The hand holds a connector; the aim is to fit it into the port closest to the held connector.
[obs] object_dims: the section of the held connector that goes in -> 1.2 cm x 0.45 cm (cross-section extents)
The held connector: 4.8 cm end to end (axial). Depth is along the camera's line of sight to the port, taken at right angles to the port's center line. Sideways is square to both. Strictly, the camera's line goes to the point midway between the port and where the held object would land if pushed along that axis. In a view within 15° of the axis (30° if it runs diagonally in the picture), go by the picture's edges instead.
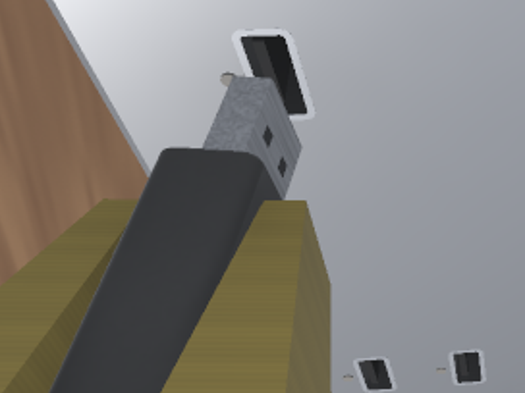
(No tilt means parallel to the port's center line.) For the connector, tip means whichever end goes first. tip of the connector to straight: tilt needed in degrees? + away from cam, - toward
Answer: +7.8°

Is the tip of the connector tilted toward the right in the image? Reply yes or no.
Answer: yes

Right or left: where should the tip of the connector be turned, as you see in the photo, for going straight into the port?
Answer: left
